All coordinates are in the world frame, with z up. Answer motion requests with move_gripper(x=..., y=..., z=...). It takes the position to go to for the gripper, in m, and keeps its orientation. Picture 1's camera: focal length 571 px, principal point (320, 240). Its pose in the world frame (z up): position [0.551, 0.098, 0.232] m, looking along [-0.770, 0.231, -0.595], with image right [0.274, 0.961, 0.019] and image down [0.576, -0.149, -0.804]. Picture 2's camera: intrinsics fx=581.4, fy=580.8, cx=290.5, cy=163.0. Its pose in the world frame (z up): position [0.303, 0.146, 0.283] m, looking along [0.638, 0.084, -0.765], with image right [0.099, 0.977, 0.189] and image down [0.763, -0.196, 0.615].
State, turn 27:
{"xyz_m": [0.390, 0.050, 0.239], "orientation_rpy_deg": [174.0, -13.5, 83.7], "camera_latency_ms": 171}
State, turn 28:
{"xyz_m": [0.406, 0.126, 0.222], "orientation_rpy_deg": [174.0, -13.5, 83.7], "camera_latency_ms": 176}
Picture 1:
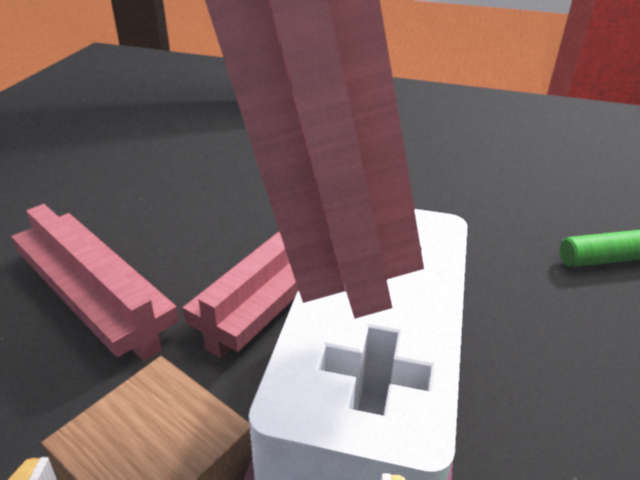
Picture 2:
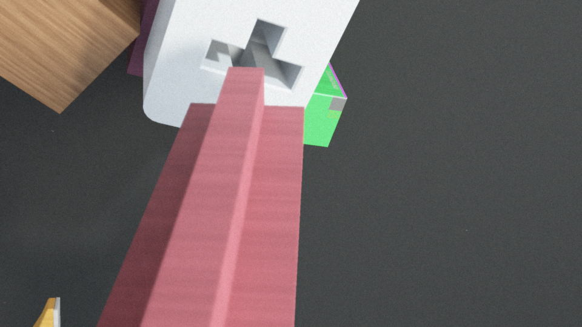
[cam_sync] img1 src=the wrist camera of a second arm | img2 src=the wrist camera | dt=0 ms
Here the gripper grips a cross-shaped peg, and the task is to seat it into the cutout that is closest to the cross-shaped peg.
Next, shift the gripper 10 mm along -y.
move_gripper(x=0.406, y=0.116, z=0.222)

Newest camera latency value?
176 ms

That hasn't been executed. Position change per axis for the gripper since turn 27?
[0.016, 0.076, -0.017]

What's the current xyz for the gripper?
[0.406, 0.126, 0.222]
